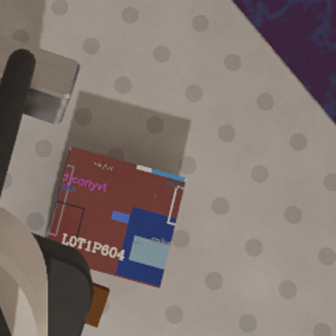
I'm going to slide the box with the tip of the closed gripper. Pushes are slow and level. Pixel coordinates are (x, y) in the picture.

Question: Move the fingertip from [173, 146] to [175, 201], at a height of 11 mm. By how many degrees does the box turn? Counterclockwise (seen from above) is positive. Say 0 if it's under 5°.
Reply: -21
